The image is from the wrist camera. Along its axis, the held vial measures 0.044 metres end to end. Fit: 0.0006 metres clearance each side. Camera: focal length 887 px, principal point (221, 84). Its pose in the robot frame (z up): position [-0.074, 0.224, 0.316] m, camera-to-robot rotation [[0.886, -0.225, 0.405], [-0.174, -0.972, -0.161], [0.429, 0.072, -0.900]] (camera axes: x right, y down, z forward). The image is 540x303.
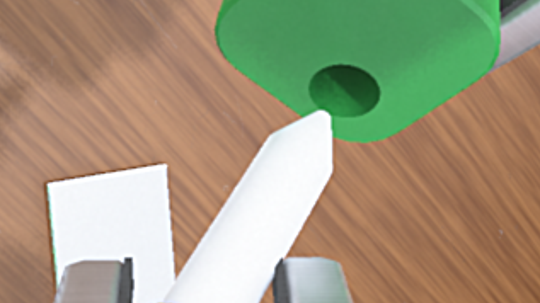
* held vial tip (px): (322, 117)
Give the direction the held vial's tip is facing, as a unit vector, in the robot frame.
[0.80, 0.40, -0.44]
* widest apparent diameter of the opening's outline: 72 px
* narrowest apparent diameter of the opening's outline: 53 px
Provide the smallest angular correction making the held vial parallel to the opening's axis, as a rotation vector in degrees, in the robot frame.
[-2, 13, 8]
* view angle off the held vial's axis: 47°
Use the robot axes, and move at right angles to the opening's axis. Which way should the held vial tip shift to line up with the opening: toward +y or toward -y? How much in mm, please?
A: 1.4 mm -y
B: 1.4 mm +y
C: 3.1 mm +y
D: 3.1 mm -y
D
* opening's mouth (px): (344, 91)
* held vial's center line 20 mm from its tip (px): (260, 219)
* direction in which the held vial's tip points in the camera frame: [0.45, -0.60, 0.66]
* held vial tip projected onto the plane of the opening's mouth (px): (329, 74)
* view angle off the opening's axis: 42°
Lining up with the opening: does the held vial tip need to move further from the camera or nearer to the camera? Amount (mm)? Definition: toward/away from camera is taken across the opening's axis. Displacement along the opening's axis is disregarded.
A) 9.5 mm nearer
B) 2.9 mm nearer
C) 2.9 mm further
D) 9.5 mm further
C
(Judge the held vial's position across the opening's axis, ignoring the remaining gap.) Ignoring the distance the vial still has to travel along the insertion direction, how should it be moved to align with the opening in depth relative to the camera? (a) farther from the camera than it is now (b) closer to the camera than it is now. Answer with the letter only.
a
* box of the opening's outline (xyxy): [308, 64, 380, 117]
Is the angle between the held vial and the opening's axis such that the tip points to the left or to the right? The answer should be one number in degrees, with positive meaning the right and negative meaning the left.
15
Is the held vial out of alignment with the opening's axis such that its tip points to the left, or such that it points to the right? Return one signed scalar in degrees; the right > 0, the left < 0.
15
